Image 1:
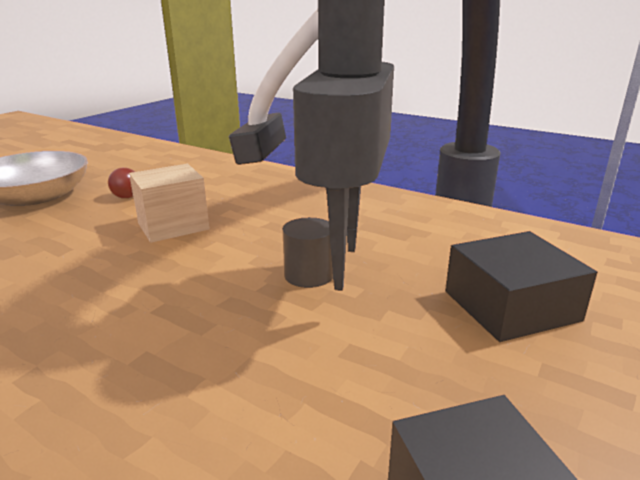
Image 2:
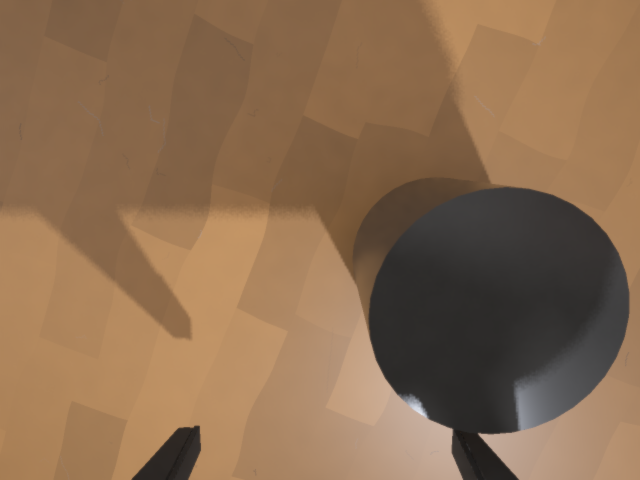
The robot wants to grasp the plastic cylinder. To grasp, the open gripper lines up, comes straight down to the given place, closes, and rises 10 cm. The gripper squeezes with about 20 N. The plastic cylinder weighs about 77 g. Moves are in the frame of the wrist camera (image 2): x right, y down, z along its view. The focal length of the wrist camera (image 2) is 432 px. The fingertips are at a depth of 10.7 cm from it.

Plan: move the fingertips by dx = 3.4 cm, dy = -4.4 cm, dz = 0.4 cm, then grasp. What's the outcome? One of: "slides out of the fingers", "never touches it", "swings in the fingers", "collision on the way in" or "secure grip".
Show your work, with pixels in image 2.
Open fingertips: (337, 259) and (580, 260)
Their height above the table: 1.6 cm
Way in: clear.
The fingers overlap it by 3.3 cm from their tips.
Width at the pads: 4.6 cm
Once gripped, the pads press on it head-on.
Weight: about 77 g
Center of mass: (457, 281), 0.3 cm horizontally from the middle of where it's gripped
The pads can hold that.
Answer: secure grip

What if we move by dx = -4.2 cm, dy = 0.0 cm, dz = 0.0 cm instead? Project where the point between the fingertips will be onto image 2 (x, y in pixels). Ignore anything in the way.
(156, 438)

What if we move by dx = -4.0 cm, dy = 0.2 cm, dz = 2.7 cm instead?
(196, 405)

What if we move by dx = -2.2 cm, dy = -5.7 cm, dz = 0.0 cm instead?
(234, 209)

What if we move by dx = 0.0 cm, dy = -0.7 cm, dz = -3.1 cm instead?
(328, 479)
